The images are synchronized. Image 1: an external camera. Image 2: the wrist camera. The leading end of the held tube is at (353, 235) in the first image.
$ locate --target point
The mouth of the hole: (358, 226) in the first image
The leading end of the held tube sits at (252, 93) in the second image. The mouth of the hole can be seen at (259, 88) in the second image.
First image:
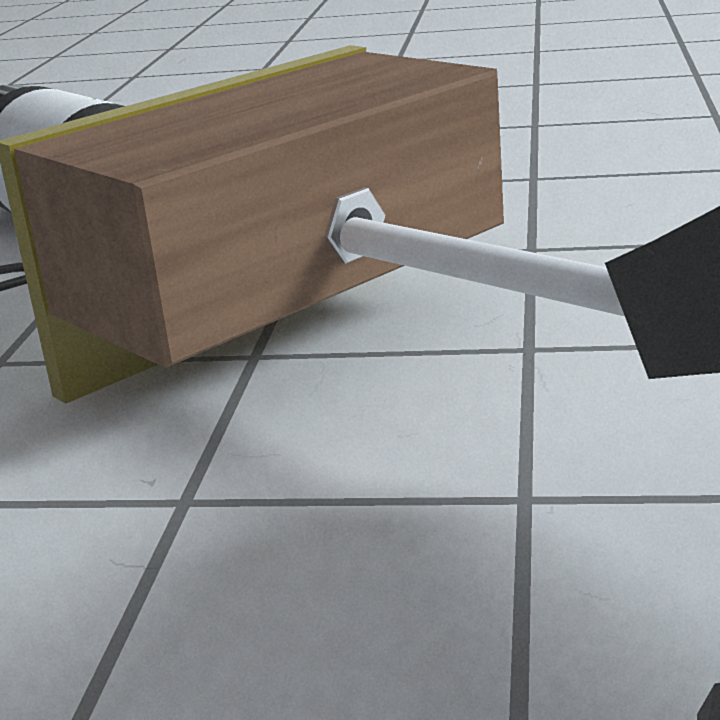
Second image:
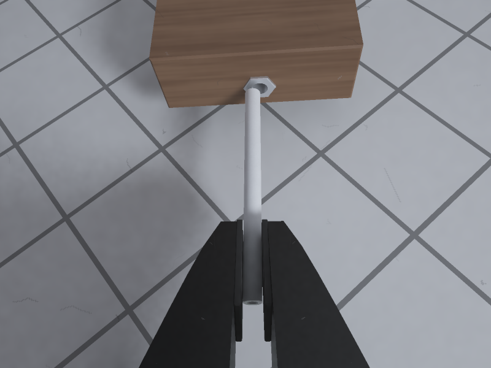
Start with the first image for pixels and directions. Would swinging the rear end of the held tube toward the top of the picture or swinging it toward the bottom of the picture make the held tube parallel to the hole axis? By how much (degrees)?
2.4 degrees down
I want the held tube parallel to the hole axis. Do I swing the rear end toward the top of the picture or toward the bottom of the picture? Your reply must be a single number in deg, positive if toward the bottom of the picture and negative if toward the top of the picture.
2.4
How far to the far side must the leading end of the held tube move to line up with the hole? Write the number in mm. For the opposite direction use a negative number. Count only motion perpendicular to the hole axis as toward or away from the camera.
3
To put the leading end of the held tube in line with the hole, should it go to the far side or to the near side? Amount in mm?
3 mm to the far side
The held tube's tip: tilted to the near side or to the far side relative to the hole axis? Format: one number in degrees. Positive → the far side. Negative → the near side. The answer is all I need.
2.0
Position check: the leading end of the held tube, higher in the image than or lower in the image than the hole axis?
Lower
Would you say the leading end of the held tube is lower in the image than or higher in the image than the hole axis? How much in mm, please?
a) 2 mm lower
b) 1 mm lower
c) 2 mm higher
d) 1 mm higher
a
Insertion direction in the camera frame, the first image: [-0.68, -0.27, 0.69]
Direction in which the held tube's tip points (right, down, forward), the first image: [-0.66, -0.22, 0.72]
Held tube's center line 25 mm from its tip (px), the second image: (252, 137)
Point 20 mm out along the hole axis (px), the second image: (260, 124)
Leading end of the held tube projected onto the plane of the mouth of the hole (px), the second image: (252, 89)
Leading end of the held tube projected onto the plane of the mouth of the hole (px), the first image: (346, 233)
